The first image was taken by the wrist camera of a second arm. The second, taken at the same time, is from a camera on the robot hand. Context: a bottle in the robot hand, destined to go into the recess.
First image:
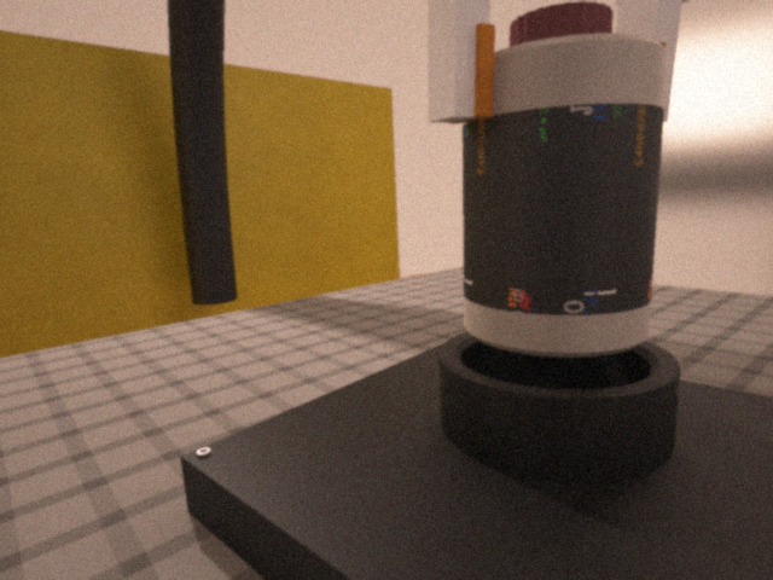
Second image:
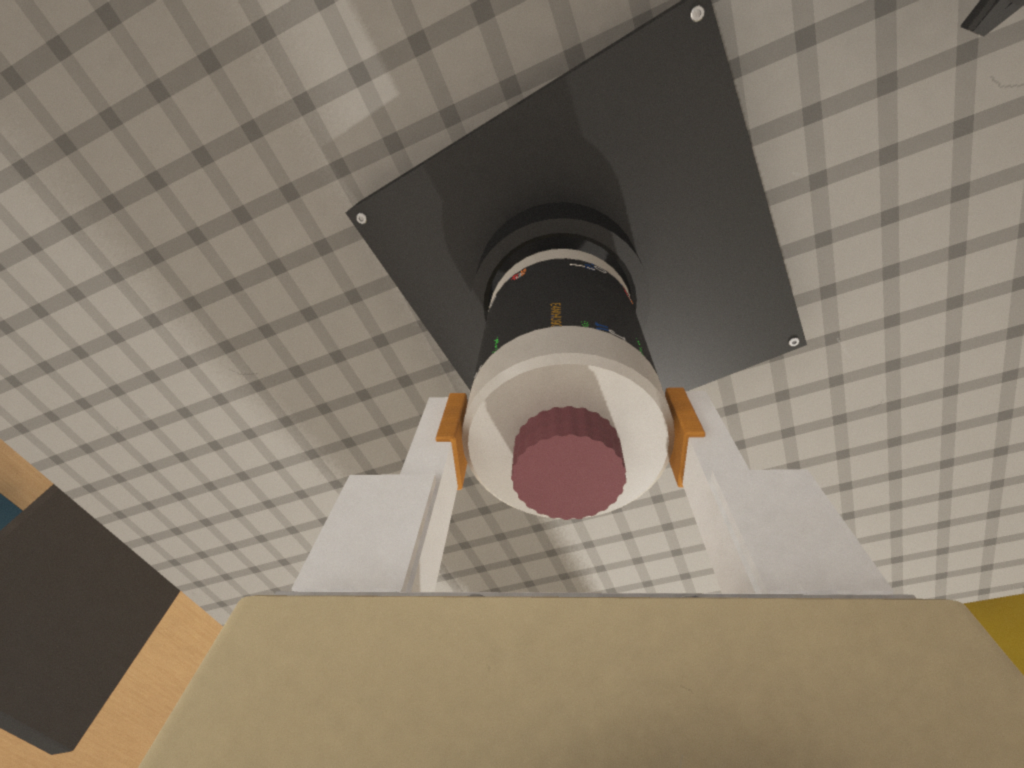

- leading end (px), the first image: (550, 330)
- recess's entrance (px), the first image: (550, 352)
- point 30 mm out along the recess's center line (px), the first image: (551, 266)
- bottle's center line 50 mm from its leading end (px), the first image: (554, 181)
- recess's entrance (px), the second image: (559, 309)
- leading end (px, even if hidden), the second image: (559, 316)
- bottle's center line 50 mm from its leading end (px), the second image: (563, 380)
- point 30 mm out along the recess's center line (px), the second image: (561, 342)
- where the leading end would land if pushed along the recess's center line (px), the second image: (559, 308)
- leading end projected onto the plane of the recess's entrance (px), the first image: (550, 352)

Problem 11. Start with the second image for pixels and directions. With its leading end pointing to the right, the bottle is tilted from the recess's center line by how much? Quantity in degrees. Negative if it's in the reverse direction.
0

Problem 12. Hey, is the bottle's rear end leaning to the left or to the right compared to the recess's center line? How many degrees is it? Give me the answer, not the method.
0 degrees
